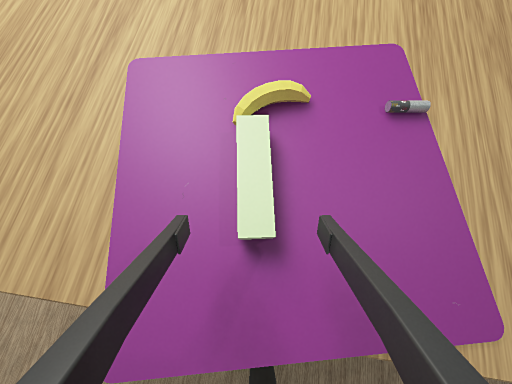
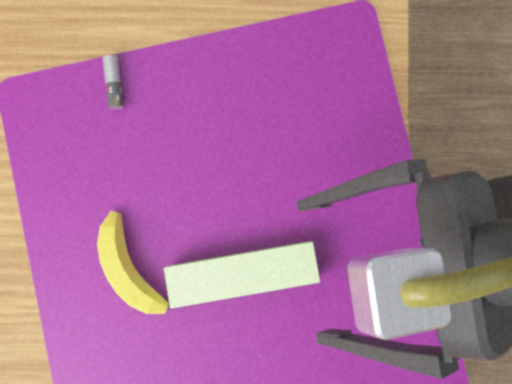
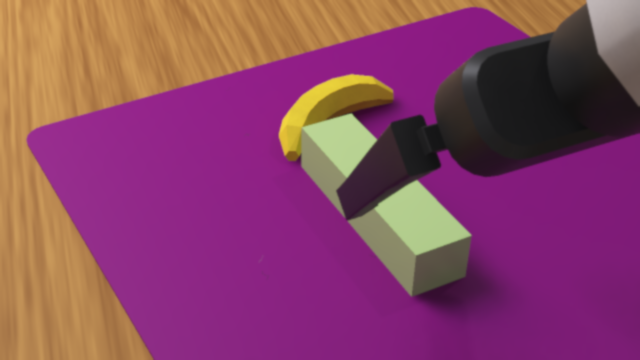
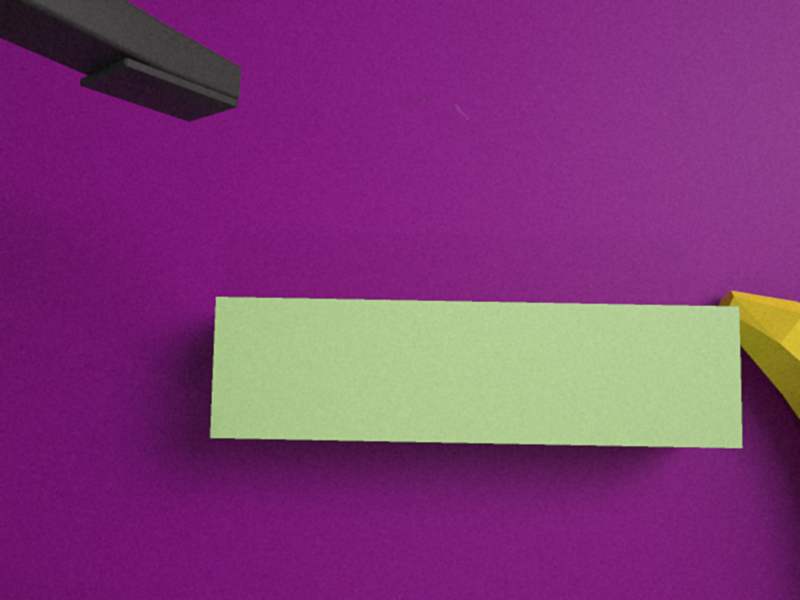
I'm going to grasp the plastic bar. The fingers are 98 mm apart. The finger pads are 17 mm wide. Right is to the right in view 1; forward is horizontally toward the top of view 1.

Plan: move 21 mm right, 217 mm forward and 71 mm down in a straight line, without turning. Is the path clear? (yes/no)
no
